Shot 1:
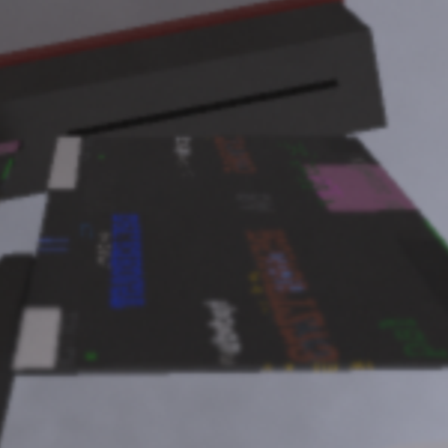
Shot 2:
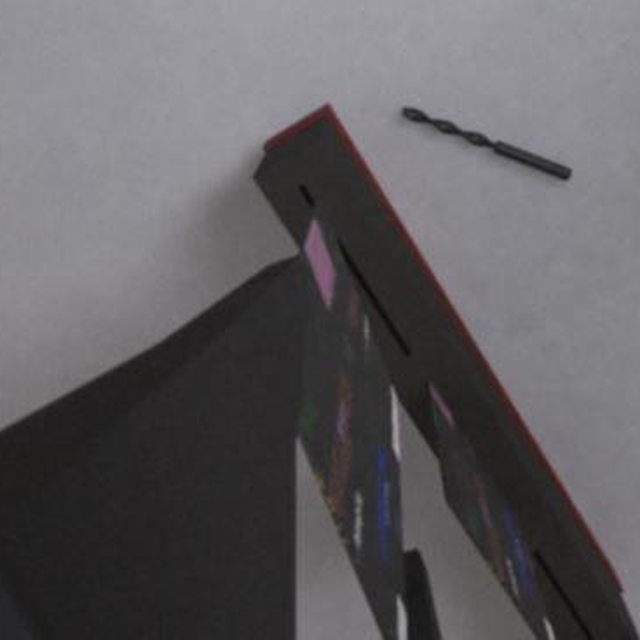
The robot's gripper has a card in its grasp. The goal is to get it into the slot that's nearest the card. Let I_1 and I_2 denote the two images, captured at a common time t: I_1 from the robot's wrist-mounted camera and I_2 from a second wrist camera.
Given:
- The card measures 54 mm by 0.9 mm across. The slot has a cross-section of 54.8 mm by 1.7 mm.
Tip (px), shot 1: (207, 138)
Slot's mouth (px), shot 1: (202, 109)
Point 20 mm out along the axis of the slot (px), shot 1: (207, 137)
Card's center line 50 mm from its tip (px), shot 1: (240, 239)
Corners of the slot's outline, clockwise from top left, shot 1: (69, 130), (334, 78), (336, 87), (71, 138)
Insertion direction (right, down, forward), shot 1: [0.00, -0.19, 0.98]
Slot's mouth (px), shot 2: (356, 273)
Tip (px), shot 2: (358, 301)
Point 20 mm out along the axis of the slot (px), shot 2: (356, 303)
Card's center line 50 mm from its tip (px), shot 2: (350, 402)
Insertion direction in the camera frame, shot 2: [0.00, -0.29, 0.96]
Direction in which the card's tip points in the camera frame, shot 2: [0.03, -0.27, 0.96]
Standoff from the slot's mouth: 19.3 mm
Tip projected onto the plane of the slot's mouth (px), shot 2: (358, 272)
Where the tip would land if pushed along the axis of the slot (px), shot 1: (202, 110)

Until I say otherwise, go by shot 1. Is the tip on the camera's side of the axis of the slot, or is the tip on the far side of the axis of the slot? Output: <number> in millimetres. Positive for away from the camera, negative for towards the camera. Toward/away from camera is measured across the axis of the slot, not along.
0.4

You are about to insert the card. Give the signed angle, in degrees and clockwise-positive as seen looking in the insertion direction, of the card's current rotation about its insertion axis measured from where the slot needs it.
+11°

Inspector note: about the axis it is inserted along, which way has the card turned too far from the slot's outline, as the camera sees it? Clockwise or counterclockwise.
clockwise

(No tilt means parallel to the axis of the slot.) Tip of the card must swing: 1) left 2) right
2

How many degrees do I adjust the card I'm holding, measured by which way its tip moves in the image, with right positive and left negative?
2°

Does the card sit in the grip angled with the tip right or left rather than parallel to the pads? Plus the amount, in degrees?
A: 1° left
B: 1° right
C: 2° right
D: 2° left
D
